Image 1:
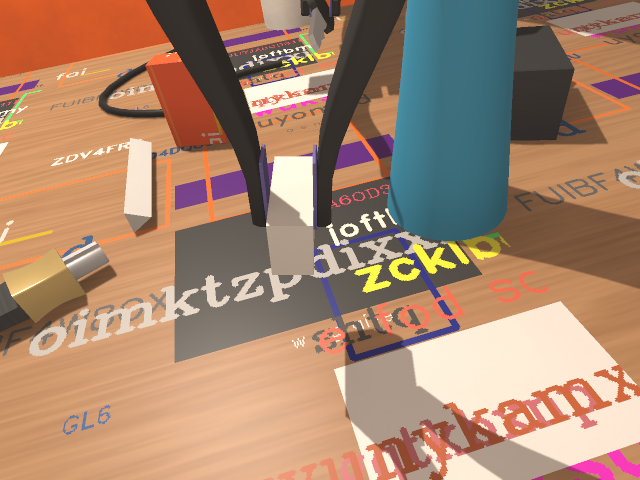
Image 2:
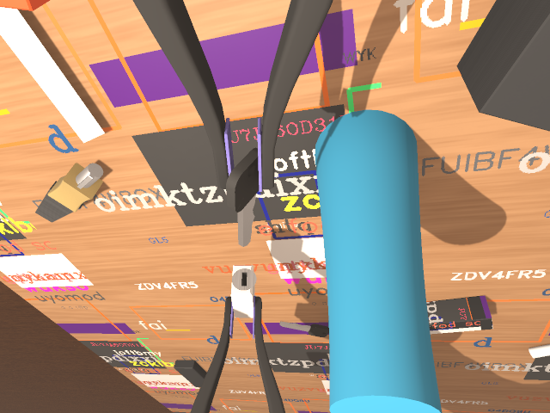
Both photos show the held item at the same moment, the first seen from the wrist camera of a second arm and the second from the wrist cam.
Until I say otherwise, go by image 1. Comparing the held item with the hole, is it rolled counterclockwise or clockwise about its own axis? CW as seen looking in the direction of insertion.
Clockwise
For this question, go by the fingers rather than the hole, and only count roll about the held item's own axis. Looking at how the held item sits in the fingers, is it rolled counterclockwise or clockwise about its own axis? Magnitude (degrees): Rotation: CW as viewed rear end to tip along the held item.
Clockwise, 32 degrees
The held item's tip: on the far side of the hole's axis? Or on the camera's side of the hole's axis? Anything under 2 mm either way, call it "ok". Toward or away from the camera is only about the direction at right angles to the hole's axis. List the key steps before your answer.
Image 1: tip at (315, 47), hole at (299, 179)
Image 2: tip at (246, 242), hole at (244, 279)
Let g be the gap along the axis, d the offset away from image 1's camera, and s the offset to the right in image 1
s ≈ 4.2 mm
In image 1 it looks 53.5 mm out along the axis: 0.61 g - 0.79 d + 0.02 s = 53.5
In image 2 it looks 15.4 mm out along the axis: 0.48 g + 0.87 d - 0.08 s = 15.4
Solving: g = 64.7 mm, d = -17.6 mm
Final answer: Camera's side
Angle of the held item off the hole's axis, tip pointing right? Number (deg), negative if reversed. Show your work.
Tip at (315, 47)
30 mm back along its center line: (319, 17)
If it were straight, that would be at (316, 20)
The difference has a component of 3.4 px right
At about 2.2 px/mm, that's 3.4 / 2.2 = 1.5 mm
Its rear end leans asin(1.5 / 30) = 3° that way, so its tip points left
Final answer: -3
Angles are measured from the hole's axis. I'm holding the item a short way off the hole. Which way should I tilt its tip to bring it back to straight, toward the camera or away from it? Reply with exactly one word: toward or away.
toward
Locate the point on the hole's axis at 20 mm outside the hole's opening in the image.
(300, 145)
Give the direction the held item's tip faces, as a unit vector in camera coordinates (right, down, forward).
[-0.05, 0.75, -0.66]
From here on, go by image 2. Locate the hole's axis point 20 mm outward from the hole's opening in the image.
(242, 261)
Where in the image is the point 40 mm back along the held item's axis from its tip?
(247, 180)
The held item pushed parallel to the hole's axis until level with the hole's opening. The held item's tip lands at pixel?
(251, 307)
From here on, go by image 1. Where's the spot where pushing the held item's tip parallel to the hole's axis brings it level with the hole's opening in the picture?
(314, 133)
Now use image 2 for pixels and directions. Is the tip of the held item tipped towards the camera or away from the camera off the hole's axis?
Away
